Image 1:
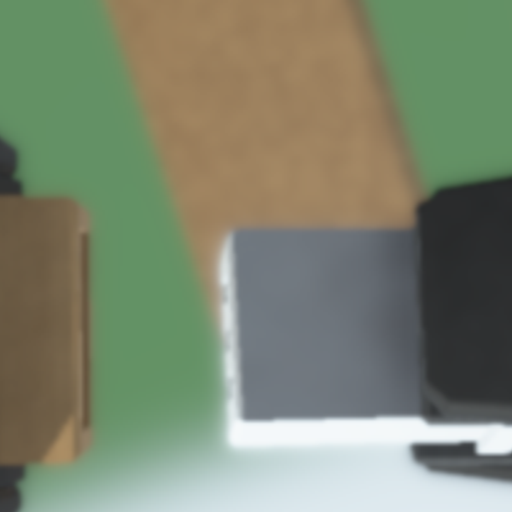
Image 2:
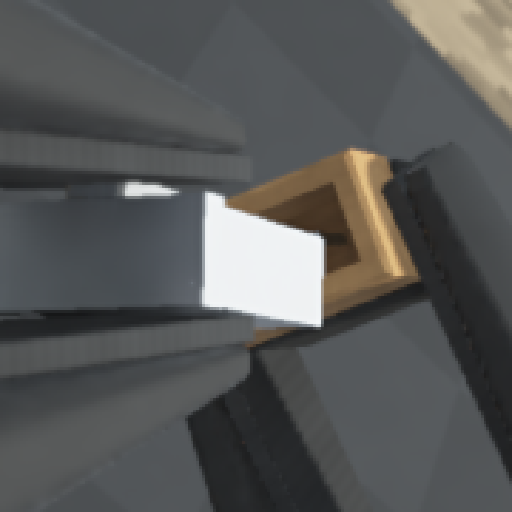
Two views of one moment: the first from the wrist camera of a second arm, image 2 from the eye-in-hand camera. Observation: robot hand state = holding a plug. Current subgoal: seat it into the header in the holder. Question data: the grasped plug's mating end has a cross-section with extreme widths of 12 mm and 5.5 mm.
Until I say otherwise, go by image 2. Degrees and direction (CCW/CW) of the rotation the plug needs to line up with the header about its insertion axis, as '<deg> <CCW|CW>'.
18.9 CCW
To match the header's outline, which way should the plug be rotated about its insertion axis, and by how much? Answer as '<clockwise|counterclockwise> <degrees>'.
counterclockwise 18.9
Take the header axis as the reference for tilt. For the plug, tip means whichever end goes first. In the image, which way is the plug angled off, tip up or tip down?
Tip down
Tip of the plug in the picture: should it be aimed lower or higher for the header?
higher
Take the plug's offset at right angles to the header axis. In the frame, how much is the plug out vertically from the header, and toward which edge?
2.2 mm, toward the bottom edge
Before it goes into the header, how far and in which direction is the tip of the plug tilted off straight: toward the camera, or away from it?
2.6° toward the camera
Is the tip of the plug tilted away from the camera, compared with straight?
No
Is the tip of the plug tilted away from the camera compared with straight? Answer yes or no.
no
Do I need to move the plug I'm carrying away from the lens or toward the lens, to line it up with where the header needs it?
I need to move it away from the lens.
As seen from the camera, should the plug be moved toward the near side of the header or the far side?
far
